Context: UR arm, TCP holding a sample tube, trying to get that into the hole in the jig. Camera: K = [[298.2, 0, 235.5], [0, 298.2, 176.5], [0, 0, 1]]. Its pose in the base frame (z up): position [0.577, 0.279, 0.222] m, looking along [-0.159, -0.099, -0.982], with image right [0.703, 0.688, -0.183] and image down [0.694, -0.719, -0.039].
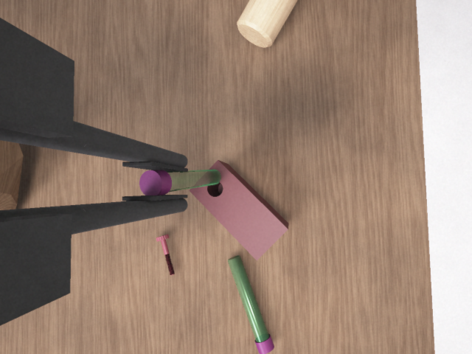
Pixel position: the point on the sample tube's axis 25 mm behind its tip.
(196, 178)
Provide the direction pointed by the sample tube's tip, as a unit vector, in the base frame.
[0.07, 0.18, -0.98]
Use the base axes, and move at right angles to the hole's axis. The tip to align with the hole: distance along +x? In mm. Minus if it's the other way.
5.4
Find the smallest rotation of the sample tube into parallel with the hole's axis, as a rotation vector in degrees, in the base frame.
[-11, 4, 0]
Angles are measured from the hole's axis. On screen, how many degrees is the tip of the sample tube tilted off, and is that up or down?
5°, up
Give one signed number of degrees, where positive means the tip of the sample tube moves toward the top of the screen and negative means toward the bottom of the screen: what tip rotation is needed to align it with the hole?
-5
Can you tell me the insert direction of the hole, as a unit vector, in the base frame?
[0.00, 0.00, -1.00]
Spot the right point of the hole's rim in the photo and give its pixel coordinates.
(222, 188)
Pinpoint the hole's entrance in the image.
(215, 188)
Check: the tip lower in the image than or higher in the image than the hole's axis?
Higher
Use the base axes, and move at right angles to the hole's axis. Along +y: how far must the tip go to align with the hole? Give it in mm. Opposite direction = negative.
-5.6
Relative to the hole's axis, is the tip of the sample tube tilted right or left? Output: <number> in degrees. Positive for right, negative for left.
10
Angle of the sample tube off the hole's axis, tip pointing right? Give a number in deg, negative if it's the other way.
10
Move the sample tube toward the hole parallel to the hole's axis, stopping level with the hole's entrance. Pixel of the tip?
(215, 176)
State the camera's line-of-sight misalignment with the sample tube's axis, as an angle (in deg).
25
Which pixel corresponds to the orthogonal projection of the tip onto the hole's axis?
(214, 188)
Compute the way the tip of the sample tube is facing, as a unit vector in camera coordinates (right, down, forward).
[0.36, -0.04, 0.93]
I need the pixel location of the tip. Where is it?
(214, 176)
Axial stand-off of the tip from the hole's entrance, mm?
Can't tell exactly from nearly end-on: about 0 to 5 mm. A look from the side would help.
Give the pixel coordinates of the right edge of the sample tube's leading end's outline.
(221, 176)
